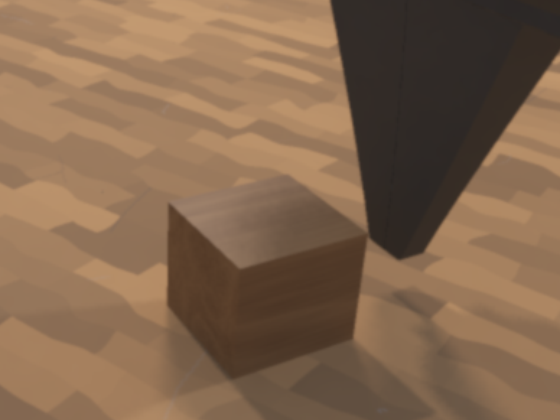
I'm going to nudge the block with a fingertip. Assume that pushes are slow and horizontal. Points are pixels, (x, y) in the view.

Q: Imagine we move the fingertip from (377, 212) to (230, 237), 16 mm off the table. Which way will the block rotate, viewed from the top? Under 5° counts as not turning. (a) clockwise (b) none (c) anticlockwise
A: c

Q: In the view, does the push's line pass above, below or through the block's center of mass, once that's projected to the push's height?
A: Above it

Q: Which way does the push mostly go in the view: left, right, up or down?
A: left
